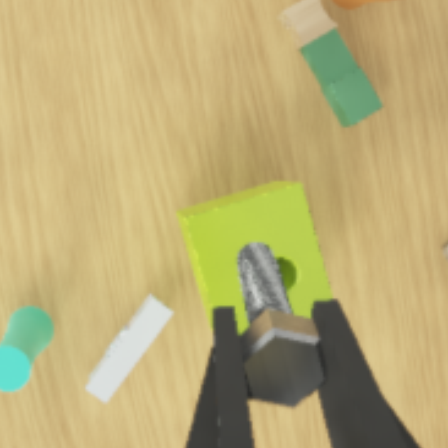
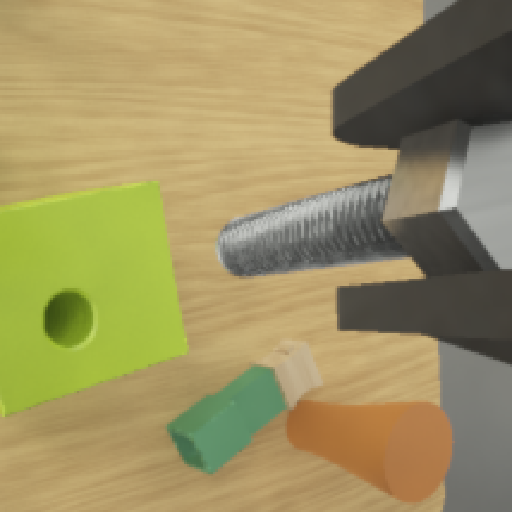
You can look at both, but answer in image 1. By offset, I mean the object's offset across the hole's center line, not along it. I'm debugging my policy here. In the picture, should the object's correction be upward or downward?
Downward

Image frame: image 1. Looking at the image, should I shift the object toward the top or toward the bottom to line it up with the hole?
Shift it toward the bottom of the image.

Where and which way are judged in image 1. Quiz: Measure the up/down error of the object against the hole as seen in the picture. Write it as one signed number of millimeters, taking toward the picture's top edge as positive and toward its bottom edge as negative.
+10.1 mm

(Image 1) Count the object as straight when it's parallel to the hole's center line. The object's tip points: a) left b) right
b

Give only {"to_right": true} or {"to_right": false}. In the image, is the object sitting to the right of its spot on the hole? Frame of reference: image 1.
{"to_right": false}

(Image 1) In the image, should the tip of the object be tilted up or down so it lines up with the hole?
down

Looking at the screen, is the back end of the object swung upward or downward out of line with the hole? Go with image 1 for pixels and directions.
downward
